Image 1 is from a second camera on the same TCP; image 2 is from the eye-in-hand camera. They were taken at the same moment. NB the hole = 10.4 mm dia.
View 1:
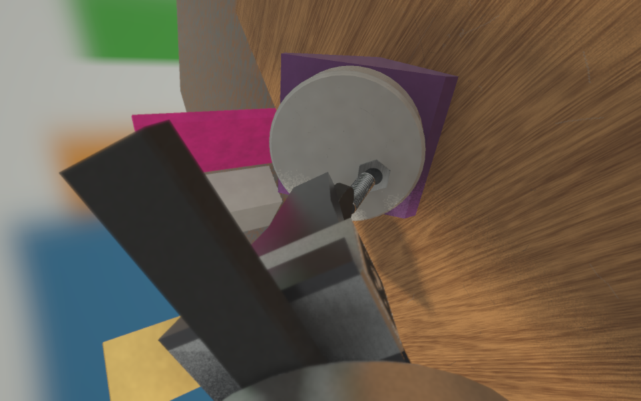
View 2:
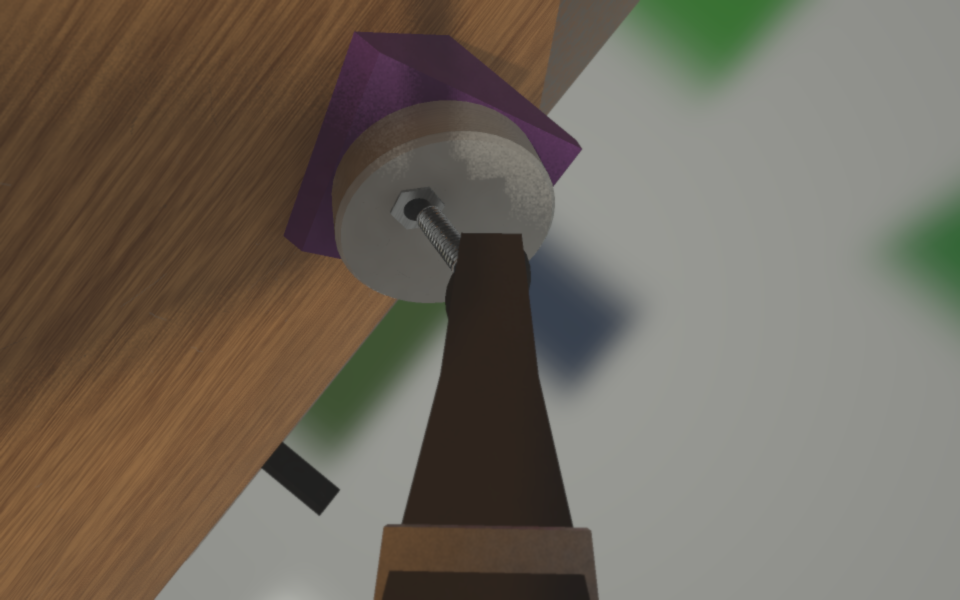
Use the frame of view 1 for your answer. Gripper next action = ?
Swing the held component's rear end 14.4 degrees right and 8.5 degrees toward the camera, pivoting on its tip. Move the held component 2.9 mm right and 1.1 mm toward the camera. Then push it straight in.
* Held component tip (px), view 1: x=366, y=180
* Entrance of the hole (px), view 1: x=373, y=176
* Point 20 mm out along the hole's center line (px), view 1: x=369, y=193
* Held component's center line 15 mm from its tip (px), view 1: x=355, y=194
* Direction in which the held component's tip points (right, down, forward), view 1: [0.47, -0.54, 0.70]
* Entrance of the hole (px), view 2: x=417, y=209
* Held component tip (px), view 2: x=428, y=216
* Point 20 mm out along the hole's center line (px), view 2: x=428, y=248
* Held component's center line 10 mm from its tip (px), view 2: x=441, y=233
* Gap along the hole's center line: 3.7 mm
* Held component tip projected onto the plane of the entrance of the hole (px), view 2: x=426, y=209
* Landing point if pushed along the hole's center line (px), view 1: x=367, y=177
